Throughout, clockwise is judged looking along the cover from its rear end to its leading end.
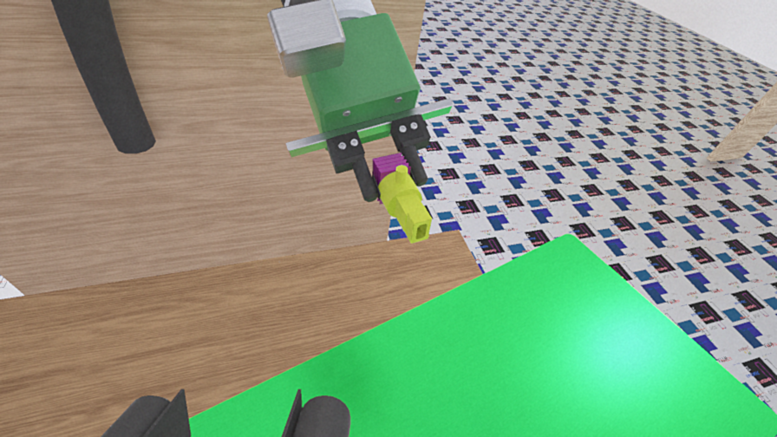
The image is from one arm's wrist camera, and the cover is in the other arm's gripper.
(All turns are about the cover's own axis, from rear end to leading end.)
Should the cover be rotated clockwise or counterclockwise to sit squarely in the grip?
Clockwise
